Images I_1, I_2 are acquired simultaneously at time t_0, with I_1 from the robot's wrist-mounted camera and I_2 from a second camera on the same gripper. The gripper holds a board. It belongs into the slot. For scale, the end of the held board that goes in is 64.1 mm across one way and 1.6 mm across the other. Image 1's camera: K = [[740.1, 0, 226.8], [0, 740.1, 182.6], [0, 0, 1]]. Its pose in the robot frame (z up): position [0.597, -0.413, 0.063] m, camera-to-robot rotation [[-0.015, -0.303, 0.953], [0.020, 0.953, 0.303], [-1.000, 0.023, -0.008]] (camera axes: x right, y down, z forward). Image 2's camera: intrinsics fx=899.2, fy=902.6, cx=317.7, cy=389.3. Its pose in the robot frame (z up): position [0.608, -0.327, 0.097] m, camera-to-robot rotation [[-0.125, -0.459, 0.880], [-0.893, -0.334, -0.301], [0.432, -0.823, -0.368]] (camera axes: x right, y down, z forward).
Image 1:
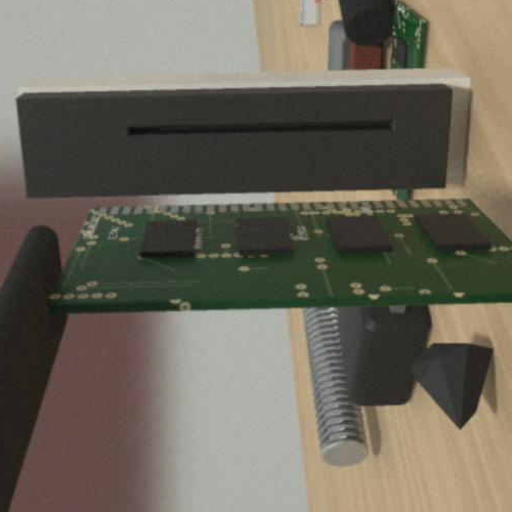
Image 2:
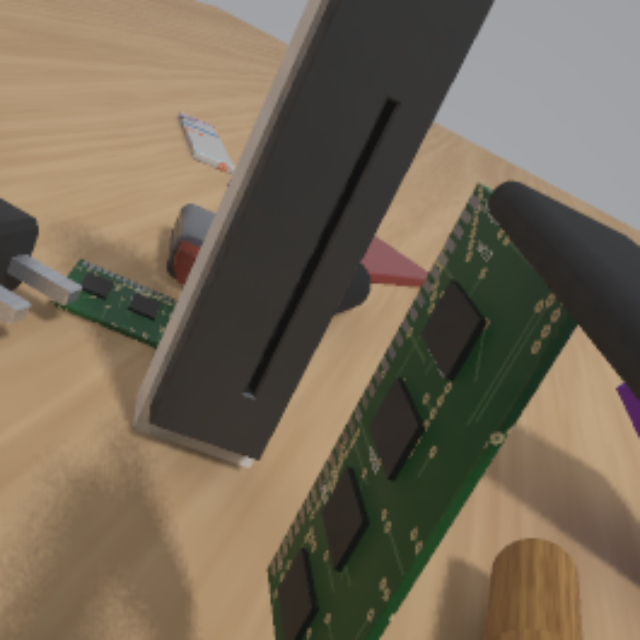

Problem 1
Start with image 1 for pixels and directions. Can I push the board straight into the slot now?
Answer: Yes. It's lined up and straight, so slide it straight in.
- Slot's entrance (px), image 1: [261, 128]
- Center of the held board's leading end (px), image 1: [280, 206]
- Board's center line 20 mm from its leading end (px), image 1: [292, 253]
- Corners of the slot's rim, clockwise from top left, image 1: [132, 128], [389, 122], [389, 129], [132, 135]
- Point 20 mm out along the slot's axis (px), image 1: [266, 150]
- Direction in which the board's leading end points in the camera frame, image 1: [-0.02, -0.31, 0.95]
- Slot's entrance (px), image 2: [316, 258]
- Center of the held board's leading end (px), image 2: [367, 395]
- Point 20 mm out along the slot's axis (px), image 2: [330, 296]
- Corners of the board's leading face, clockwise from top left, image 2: [473, 190], [483, 195], [279, 565], [270, 562]
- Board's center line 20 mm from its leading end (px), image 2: [396, 473]
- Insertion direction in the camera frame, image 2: [-0.13, -0.46, 0.88]
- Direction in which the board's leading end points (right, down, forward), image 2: [-0.12, -0.46, 0.88]
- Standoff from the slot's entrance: 57.1 mm
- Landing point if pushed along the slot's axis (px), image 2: [316, 258]
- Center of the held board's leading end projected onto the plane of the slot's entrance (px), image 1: [261, 128]
